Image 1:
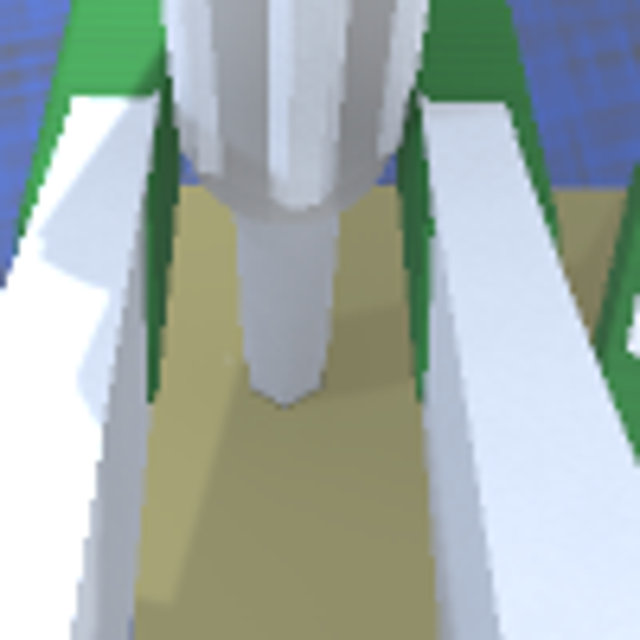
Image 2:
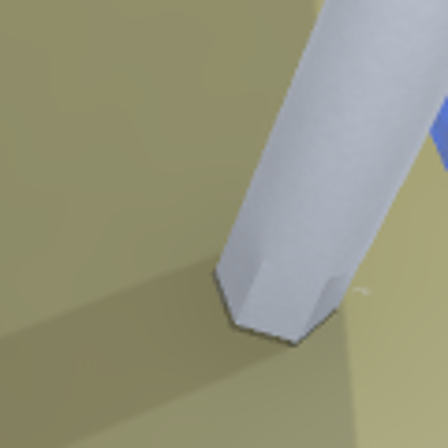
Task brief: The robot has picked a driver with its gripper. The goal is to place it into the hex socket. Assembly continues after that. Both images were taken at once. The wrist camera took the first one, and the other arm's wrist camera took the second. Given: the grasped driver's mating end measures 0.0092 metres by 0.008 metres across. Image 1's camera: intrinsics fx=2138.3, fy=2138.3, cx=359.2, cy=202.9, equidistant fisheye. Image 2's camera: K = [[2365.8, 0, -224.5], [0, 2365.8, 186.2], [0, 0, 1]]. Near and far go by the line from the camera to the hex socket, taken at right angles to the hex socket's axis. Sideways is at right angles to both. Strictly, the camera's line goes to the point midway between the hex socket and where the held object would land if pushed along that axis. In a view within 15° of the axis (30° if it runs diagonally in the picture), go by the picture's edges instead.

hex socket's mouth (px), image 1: [285, 368]
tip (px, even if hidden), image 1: [285, 367]
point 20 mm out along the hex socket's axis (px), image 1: [285, 322]
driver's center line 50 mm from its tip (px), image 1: [286, 236]
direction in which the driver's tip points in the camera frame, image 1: [-0.04, 0.31, 0.95]
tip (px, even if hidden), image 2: [275, 291]
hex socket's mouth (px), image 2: [273, 291]
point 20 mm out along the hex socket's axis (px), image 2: [341, 145]
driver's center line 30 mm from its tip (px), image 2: [381, 58]
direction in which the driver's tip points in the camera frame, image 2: [-0.04, 0.53, 0.85]
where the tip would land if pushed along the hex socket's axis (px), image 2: [274, 292]
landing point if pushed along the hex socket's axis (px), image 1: [285, 368]
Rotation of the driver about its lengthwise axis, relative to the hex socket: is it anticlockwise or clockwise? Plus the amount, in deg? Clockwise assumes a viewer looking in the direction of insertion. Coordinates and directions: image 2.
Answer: 0°
